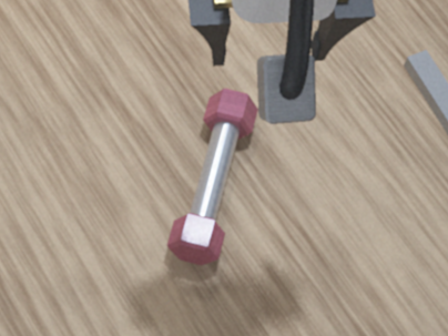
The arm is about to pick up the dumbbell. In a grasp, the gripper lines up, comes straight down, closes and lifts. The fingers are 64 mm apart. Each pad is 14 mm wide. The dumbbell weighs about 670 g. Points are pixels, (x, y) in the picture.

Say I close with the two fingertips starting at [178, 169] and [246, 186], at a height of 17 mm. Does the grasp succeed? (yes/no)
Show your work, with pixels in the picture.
Way in: clear.
The fingers overlap it by 16 mm from their tips.
Width at the pads: 23 mm
Once gripped, the pads press on it head-on.
Weight: about 670 g
Center of mass: [213, 175], 1 mm horizontally from the middle of where it's gripped
The pads can hold that.
Answer: yes
